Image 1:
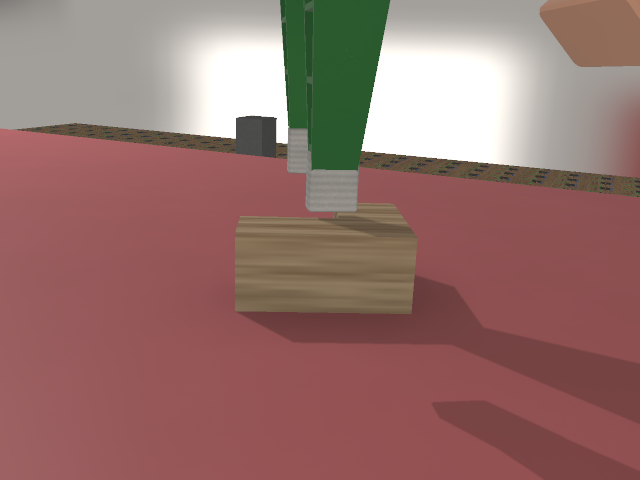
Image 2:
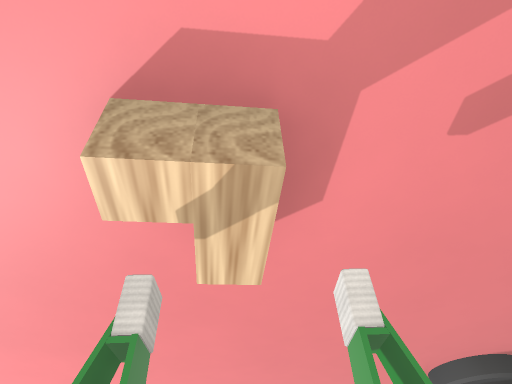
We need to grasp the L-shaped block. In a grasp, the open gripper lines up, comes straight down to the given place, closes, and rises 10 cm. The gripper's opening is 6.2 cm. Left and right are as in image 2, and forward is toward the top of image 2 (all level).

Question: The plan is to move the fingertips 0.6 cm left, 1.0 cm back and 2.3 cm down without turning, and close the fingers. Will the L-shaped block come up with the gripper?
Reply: Yes.
